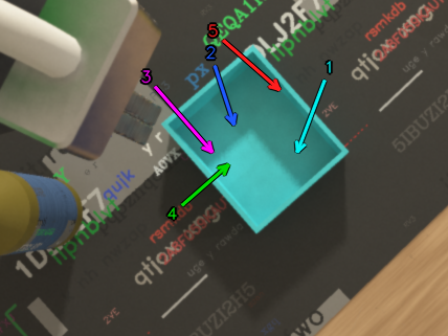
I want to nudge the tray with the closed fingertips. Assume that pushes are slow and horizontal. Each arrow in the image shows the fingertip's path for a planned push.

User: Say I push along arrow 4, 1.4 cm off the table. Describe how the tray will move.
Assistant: It slides along with almost no turn.
